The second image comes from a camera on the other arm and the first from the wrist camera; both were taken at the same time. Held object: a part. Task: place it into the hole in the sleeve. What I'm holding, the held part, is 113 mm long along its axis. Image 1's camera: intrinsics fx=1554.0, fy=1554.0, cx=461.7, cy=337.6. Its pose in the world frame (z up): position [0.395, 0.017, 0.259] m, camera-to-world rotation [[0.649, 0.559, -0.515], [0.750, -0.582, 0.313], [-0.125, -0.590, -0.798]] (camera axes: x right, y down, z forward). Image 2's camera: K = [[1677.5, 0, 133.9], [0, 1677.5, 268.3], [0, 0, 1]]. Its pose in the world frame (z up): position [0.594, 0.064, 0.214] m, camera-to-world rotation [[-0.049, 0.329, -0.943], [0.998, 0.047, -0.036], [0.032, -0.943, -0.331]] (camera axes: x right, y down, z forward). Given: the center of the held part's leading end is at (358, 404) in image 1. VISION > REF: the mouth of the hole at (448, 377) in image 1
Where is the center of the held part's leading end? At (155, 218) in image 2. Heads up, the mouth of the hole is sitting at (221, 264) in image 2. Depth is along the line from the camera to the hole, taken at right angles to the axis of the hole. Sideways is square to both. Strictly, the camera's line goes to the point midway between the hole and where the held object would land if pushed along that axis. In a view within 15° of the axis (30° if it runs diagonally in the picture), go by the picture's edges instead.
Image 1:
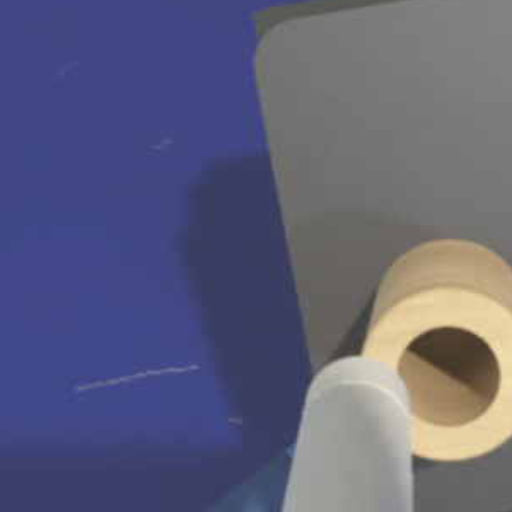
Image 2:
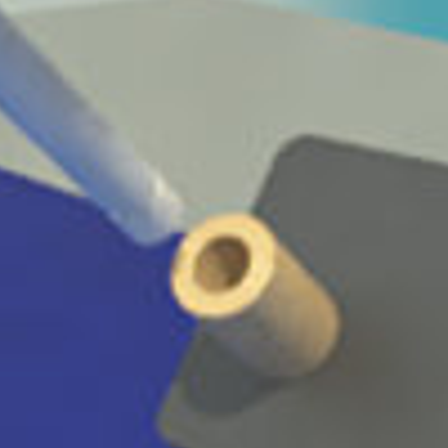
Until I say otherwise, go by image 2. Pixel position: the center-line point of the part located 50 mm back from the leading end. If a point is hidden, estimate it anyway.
(22, 83)

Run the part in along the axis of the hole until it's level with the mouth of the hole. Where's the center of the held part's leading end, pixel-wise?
(183, 245)

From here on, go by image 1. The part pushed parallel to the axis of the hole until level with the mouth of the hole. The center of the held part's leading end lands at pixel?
(364, 376)

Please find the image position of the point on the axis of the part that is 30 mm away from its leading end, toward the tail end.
(349, 499)

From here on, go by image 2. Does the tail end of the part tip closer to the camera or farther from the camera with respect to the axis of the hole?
Closer

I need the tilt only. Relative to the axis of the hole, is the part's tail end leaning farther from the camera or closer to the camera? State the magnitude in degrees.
Closer, 2 deg

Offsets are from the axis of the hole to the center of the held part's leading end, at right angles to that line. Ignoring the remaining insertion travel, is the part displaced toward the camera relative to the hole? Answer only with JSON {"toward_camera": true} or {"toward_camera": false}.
{"toward_camera": false}

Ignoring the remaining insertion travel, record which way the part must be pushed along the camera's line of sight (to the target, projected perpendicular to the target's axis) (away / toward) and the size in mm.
Toward, 9.3 mm

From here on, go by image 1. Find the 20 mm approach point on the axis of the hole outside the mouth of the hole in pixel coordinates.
(446, 428)
